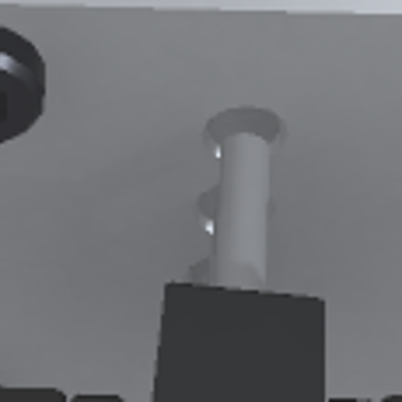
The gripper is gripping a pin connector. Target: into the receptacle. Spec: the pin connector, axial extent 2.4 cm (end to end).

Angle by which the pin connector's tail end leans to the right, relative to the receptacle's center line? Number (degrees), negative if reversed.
-6

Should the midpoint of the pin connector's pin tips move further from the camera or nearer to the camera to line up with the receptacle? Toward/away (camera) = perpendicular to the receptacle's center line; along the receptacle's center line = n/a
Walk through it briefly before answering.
Leading end at (230,249), receptacle at (228,245)
Gap along the axis ≈ 0.8 mm
Pushed straight in, it lands at (229,234)
Its miss has a component of 11.2 px nearer to the camera
Scale that way ≈ 13.95 px/mm
Offset = 11.2 / 13.95 = 0.8 mm
=> Further

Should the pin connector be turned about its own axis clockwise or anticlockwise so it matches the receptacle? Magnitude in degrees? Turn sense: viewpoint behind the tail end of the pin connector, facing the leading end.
Clockwise, 1°

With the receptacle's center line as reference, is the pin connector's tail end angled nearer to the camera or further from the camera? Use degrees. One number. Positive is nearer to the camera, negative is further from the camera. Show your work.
If it were straight, the pin connector would be seen about 54° from end-on
It's seen about 57° from end-on
Its tail end leans 57 - 54 = 3° further from the camera, so its leading end points nearer to the camera
=> -3

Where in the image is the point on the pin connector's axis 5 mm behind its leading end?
(226,352)

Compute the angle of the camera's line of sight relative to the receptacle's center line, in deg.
54°
